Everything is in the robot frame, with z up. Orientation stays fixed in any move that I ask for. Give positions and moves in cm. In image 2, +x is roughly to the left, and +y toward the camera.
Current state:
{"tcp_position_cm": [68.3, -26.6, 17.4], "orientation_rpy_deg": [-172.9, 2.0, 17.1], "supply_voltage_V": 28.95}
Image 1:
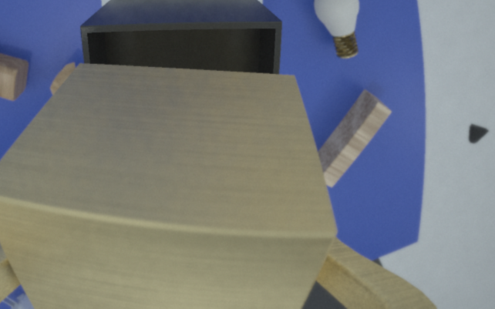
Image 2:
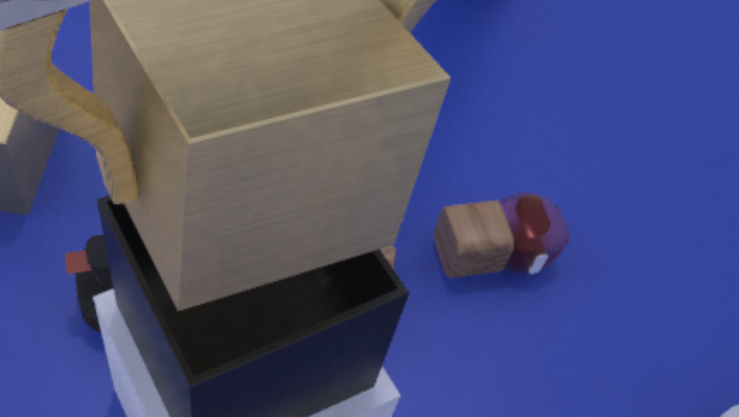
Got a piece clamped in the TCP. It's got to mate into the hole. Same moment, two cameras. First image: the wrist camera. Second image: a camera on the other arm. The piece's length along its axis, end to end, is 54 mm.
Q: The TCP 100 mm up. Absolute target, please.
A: [68.3, -26.6, 27.4]
